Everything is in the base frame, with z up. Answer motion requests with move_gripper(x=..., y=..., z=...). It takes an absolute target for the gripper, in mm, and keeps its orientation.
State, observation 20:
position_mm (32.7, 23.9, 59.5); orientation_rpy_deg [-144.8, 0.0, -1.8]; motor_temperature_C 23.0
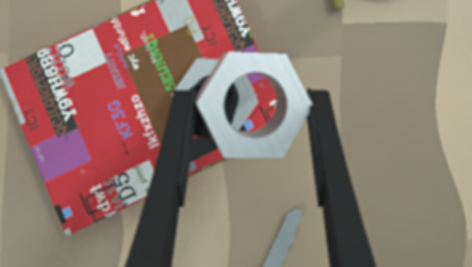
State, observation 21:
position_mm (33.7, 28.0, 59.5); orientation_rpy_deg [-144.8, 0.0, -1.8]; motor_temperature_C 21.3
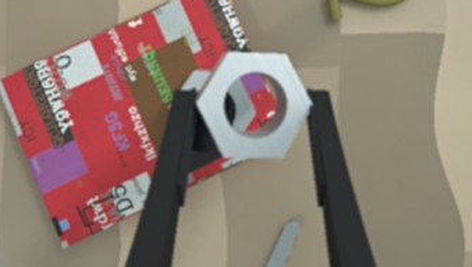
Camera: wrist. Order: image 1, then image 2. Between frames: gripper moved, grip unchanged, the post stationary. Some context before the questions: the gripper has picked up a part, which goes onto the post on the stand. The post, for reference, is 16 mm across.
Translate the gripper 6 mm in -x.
move_gripper(x=27.7, y=28.0, z=59.5)
